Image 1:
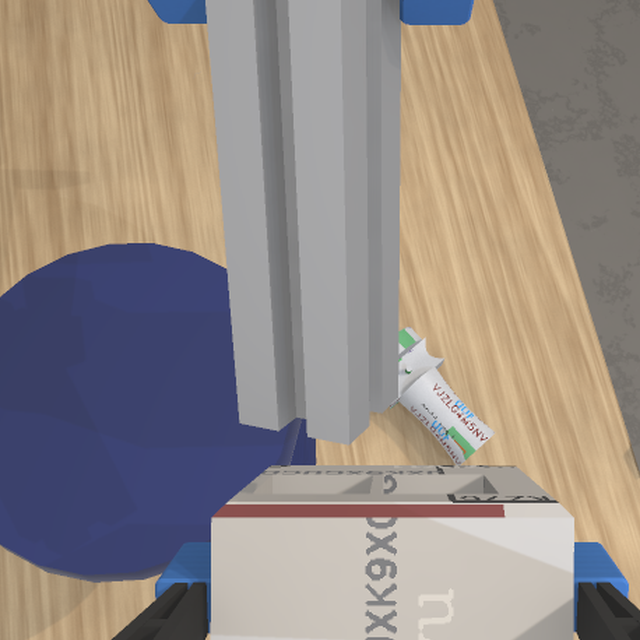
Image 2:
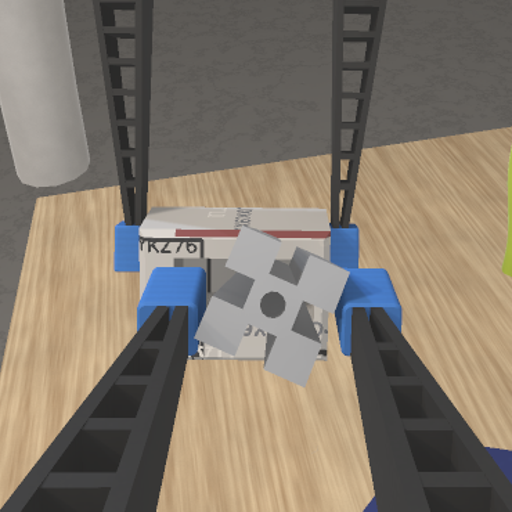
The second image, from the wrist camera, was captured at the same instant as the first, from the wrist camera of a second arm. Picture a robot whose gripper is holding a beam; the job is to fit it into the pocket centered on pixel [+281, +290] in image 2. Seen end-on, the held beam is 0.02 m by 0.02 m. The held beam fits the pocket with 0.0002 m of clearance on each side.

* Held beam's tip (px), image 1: (322, 409)
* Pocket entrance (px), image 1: (317, 483)
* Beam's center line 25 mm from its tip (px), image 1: (317, 266)
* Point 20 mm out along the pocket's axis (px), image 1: (318, 377)
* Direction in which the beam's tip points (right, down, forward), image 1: [-0.01, 0.94, 0.34]
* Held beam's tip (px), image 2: (274, 276)
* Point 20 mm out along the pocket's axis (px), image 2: (281, 322)
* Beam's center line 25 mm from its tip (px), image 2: (274, 282)
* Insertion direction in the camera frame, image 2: [-0.02, -0.16, 0.99]
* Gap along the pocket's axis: 15 mm
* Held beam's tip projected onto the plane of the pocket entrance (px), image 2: (274, 255)
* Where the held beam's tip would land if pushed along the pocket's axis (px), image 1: (322, 495)

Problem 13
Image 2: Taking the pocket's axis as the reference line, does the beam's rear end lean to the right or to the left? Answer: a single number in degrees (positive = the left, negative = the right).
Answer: 0

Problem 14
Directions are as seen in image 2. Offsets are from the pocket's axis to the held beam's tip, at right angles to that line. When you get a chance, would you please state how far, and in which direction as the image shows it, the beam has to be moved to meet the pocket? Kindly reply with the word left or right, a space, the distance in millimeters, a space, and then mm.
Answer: right 2 mm

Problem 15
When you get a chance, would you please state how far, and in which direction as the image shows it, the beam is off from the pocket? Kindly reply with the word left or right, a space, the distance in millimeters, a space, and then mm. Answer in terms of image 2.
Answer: left 2 mm

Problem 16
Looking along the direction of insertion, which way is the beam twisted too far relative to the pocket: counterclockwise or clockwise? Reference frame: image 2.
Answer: clockwise

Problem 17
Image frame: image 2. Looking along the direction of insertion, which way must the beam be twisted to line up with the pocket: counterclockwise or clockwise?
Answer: counterclockwise

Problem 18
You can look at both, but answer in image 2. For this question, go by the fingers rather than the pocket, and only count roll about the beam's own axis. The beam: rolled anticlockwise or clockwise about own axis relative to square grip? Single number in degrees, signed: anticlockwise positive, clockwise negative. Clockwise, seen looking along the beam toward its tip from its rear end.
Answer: -22

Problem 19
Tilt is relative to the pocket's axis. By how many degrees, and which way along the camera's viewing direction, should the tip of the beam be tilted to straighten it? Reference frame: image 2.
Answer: 21° toward the camera

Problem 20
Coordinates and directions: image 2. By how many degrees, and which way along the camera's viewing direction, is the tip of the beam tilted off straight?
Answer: 21° away from the camera

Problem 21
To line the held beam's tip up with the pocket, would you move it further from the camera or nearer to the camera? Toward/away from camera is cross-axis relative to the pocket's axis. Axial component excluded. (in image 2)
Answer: Further
